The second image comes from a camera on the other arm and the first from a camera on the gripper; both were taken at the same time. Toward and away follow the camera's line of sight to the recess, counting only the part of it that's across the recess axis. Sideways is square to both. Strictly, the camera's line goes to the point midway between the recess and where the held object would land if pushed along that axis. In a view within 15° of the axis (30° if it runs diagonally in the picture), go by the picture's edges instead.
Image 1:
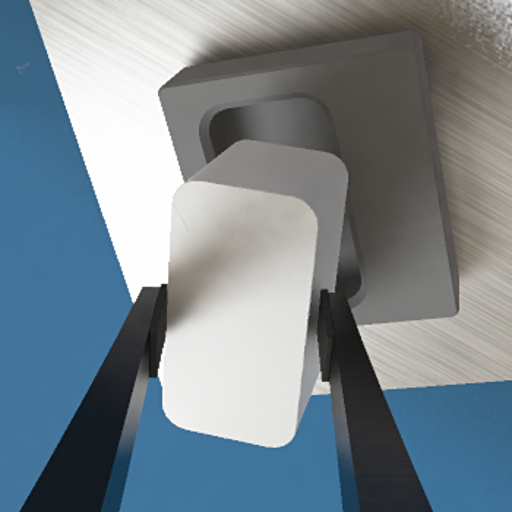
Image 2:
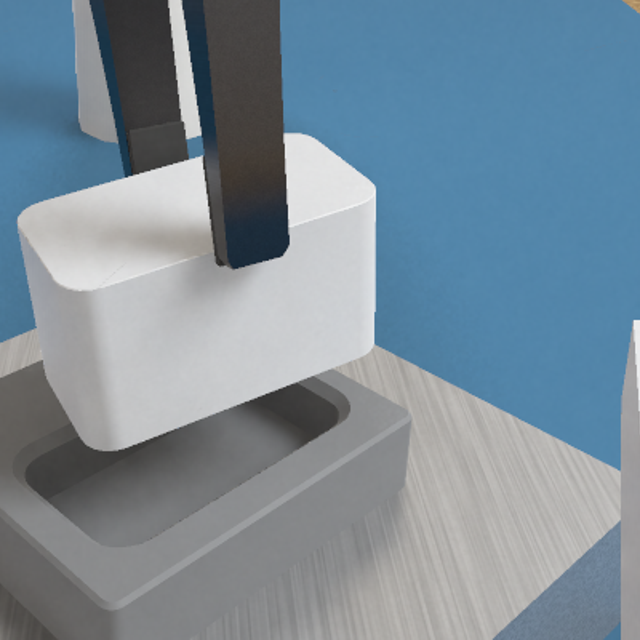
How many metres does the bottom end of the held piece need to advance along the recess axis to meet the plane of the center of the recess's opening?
0.0147 m
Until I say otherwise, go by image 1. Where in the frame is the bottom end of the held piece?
(277, 258)
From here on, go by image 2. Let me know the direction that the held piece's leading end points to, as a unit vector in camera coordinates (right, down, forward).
[0.04, 0.86, 0.51]
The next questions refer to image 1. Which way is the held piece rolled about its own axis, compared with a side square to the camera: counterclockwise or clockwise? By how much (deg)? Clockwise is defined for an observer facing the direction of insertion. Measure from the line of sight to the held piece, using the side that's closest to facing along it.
counterclockwise, 26°
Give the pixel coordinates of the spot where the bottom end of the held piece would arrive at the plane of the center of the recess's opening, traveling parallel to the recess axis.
(289, 230)
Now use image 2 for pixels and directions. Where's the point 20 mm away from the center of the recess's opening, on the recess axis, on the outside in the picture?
(188, 340)
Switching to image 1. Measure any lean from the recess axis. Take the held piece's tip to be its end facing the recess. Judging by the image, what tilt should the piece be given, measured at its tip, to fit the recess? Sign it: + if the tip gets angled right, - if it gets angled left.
-5°
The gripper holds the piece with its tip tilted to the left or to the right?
The tip is tilted to the right.
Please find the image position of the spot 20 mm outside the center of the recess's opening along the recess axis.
(268, 249)
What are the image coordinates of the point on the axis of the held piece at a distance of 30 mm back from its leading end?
(239, 314)
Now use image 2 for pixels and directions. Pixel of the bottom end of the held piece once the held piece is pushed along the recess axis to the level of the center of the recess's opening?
(211, 421)
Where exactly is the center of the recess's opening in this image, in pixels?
(189, 432)
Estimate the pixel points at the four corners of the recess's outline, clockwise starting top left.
(9, 461), (244, 344), (353, 406), (115, 549)
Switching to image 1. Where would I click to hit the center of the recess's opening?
(285, 212)
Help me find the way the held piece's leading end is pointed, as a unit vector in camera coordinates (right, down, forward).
[0.17, -0.28, 0.94]
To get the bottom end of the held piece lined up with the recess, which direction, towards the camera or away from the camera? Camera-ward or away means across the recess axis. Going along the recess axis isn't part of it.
towards
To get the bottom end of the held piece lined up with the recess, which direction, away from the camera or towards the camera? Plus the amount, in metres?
towards, 0.0045 m
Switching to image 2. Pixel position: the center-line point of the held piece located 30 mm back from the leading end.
(199, 215)
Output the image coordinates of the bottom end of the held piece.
(211, 355)
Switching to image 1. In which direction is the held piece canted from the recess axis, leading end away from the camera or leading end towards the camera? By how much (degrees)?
away, 5°
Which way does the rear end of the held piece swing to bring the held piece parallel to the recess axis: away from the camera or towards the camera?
away
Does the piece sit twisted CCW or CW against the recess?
It sits twisted 17° CW.
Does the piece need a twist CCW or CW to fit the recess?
It needs a 17° twist CCW.
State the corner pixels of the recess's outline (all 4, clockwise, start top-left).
(200, 114), (320, 96), (364, 302), (255, 312)
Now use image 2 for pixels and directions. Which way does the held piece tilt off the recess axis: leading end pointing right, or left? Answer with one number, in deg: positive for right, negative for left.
4
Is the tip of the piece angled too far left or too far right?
Too far right
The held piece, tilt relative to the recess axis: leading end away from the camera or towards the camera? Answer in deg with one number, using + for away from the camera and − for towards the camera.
6
